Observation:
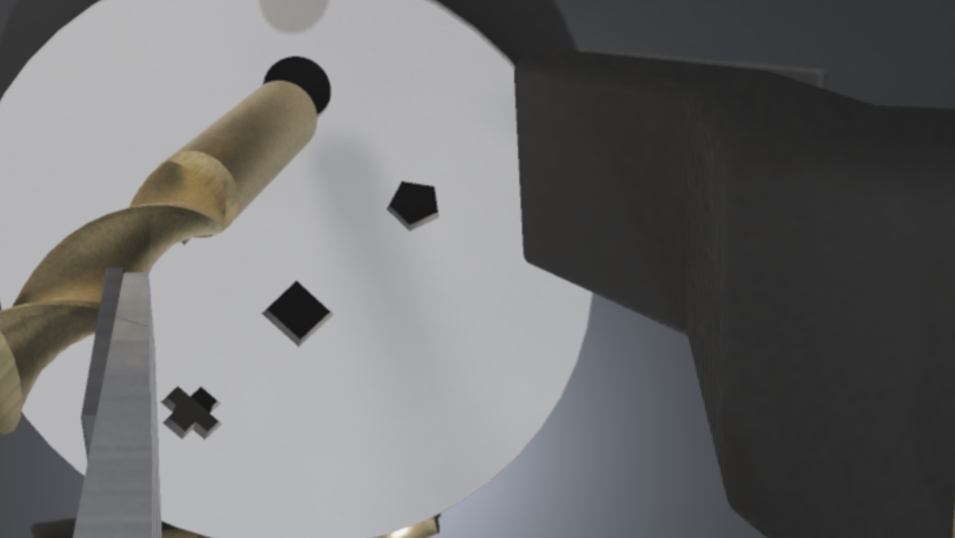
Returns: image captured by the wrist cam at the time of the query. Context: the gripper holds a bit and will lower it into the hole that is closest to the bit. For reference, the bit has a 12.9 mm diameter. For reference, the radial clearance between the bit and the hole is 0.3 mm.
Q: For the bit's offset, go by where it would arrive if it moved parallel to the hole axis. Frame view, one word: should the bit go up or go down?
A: down
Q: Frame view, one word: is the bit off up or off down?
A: up
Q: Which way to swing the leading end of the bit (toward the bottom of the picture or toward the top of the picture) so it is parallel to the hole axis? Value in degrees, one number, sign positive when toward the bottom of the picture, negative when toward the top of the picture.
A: 0
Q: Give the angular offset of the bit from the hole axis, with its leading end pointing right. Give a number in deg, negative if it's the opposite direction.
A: +9
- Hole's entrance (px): (296, 91)
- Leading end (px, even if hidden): (283, 115)
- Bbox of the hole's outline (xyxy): [262, 56, 331, 124]
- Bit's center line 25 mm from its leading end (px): (240, 154)
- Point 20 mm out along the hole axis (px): (285, 117)
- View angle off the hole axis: 15 degrees
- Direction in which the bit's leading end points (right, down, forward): [0.24, -0.40, 0.88]
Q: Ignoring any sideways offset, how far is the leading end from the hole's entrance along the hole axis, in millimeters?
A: Can't tell exactly when looking along the axis: roughly 18 to 43 mm. A look from the side would help.
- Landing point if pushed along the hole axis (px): (296, 86)
